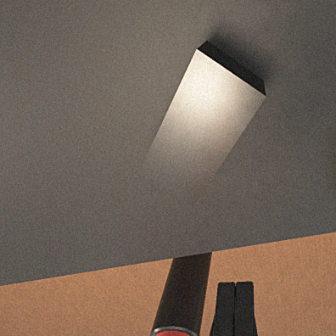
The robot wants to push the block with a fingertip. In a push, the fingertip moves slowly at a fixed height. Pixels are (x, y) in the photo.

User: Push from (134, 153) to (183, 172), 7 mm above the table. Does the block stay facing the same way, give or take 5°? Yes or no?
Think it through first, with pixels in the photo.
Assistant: In the photo, it goes mostly right.
The center of mass is at (199, 129). Projected to the push's height, it's at (202, 121).
The push's line passes below the center of mass.
Pushing right, below the center of mass, turns it counterclockwise.
Answer: No
